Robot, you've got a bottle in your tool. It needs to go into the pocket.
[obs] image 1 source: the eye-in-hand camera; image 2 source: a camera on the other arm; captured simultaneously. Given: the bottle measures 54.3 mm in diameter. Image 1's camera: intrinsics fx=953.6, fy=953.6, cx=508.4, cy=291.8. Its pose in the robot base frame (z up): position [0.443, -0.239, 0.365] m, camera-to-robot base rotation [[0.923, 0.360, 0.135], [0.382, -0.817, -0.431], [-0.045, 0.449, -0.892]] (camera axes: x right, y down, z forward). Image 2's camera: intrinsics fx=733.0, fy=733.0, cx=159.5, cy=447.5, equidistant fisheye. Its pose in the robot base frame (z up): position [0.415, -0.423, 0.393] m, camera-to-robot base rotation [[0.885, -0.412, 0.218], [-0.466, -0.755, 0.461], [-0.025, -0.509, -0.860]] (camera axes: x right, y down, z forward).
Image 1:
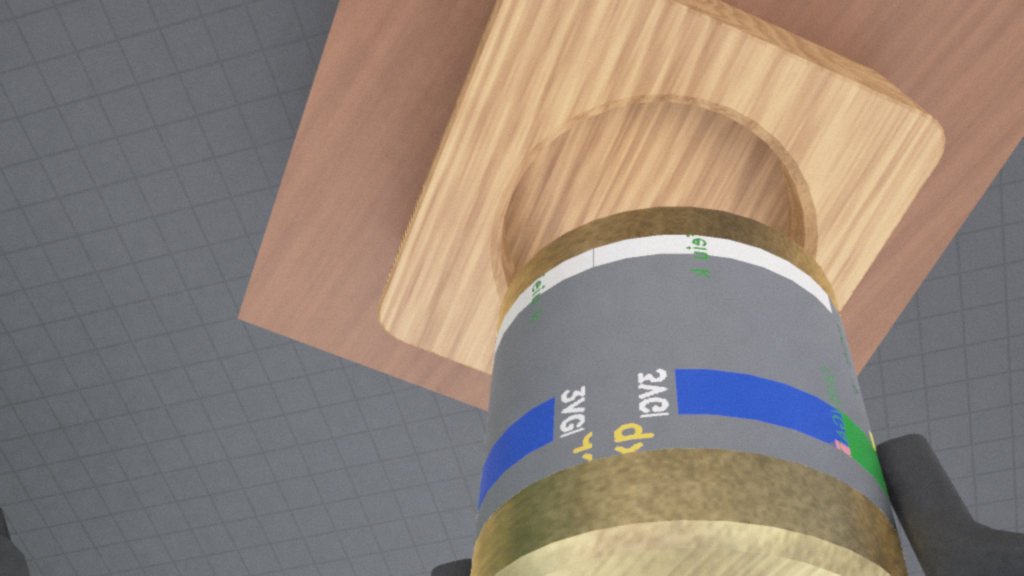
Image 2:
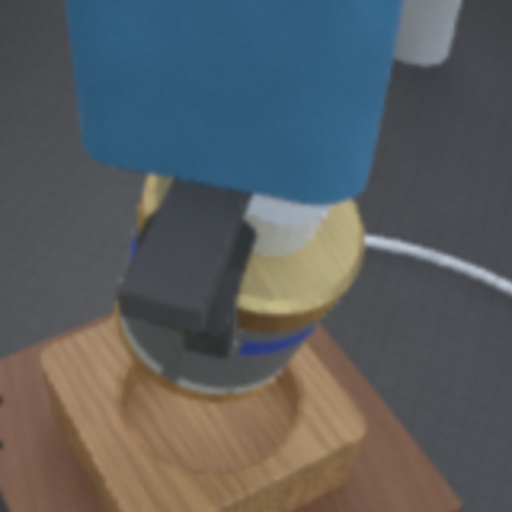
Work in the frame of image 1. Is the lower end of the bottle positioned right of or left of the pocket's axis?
left
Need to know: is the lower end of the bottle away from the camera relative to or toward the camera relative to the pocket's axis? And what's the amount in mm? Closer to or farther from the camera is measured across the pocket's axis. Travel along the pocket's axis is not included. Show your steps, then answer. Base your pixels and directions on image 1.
Image 1: leading end at (663, 329), pocket at (652, 254)
Image 2: leading end at (205, 320), pocket at (210, 390)
Let g be the gap along the axis, d the offset away from image 1's camera, and s the offset to the right in image 1
s ≈ -0.8 mm
In image 1 it looks 12.5 mm out along the axis: 0.42 g + 0.91 d = 12.5
In image 2 it looks 20.5 mm out along the axis: 0.58 g - 0.29 d + 0.77 s = 20.5
Solving: g = 35.2 mm, d = -2.5 mm
Answer: toward, 2.5 mm
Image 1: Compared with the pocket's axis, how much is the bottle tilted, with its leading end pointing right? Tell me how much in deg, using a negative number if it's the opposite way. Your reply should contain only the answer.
+5
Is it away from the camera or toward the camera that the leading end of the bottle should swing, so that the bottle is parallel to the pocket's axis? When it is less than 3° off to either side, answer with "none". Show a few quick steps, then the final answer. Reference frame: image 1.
If it were straight, the bottle would be seen about 30° from end-on
It's seen about 46° from end-on
Its rear end leans 46 - 30 = 16° away from the camera, so its leading end points toward the camera
Answer: away
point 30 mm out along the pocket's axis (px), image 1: (667, 327)
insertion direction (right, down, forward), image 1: [0.05, -0.45, 0.89]
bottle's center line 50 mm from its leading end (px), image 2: (253, 223)
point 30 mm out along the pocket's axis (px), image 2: (213, 333)
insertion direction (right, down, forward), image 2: [0.03, 0.51, 0.86]
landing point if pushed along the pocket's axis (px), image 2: (202, 389)
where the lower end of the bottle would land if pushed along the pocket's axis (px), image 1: (645, 242)
